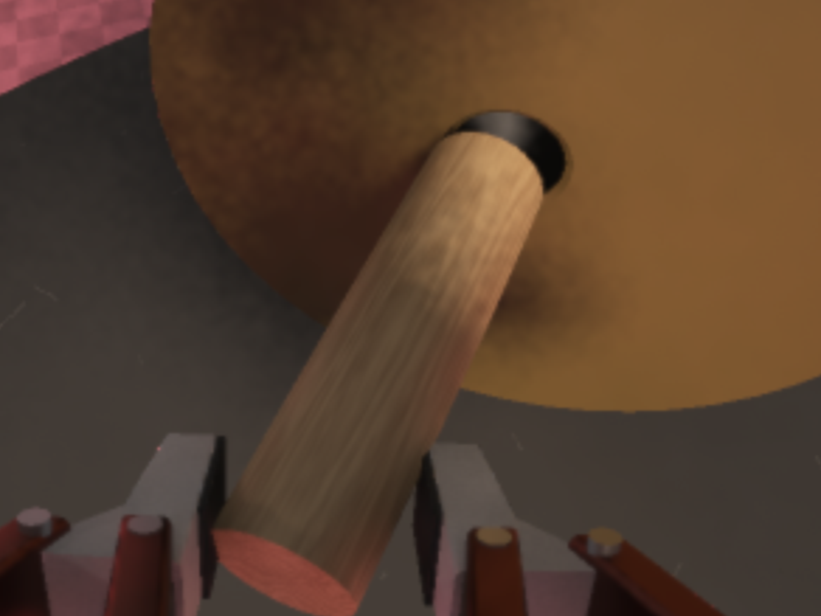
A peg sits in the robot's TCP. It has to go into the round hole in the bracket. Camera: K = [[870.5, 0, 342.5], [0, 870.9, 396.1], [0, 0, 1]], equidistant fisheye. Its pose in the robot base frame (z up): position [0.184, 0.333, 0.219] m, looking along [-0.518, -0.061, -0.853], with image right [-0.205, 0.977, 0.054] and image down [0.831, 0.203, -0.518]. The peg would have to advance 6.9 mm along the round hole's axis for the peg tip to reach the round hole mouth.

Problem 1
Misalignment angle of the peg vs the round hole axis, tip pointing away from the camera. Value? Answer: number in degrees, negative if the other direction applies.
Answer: 1
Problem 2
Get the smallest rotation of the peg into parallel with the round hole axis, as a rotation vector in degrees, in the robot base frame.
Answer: [0, 0, 13]
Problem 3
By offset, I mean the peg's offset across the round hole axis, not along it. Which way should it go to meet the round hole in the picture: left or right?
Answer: Right
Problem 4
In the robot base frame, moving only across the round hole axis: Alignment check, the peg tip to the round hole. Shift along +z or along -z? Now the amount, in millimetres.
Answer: 0.2 mm +z
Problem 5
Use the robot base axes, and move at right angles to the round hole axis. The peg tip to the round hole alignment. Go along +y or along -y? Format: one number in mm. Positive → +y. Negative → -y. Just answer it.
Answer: 3.8
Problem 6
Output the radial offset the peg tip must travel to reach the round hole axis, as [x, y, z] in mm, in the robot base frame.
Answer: [0.0, 3.8, 0.2]
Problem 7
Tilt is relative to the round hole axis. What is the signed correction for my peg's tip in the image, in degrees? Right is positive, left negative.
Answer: -13°
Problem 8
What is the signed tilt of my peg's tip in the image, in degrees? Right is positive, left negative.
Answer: 13°
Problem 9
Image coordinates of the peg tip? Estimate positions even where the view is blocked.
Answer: [484, 181]
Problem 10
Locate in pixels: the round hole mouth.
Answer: [505, 162]
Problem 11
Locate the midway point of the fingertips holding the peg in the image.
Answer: [321, 482]
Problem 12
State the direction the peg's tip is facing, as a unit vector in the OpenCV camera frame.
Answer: [0.41, -0.76, 0.50]
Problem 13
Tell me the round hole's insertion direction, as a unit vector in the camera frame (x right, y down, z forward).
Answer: [0.21, -0.83, 0.52]
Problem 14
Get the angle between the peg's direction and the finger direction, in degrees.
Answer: 42
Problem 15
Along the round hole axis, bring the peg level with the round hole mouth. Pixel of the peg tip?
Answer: [487, 159]
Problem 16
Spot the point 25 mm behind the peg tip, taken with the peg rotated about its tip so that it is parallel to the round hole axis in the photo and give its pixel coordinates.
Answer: [471, 269]
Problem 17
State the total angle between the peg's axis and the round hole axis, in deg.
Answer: 13
